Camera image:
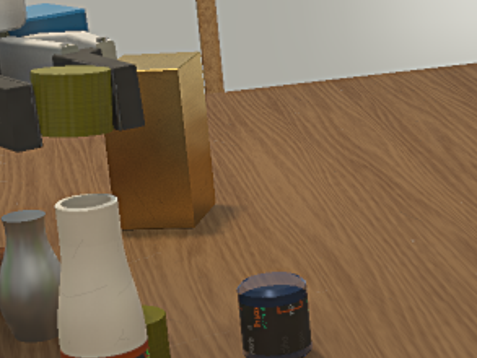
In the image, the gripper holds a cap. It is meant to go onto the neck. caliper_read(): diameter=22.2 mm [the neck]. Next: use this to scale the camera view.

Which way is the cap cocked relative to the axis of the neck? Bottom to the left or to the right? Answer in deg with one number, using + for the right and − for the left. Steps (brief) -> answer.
Bottom at x=73, y=131
20 mm back along its center line: x=70, y=75
If it were straight, that would be at x=66, y=75
The difference has a component of 4.4 px to the right
At about 2.9 px/mm, that's 4.4 / 2.9 = 1.5 mm
Its rear end leans asin(1.5 / 20) = 4° that way, so its bottom points to the left
Final answer: -4
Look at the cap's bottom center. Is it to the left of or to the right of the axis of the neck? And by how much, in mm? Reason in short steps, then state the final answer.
Bottom at x=73, y=131, neck at x=85, y=201
Gap along the axis ≈ 25.5 mm
Pushed straight on, it lands at x=82, y=201
Its miss has a component of 3.8 px to the left
Scale that way ≈ 2.84 px/mm
Offset = 3.8 / 2.84 = 1.3 mm
Final answer: 1.3 mm left
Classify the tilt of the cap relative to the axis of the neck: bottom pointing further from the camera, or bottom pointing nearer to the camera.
nearer
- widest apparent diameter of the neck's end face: 60 px
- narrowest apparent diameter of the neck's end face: 15 px
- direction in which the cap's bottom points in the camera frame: [0.01, 0.98, 0.21]
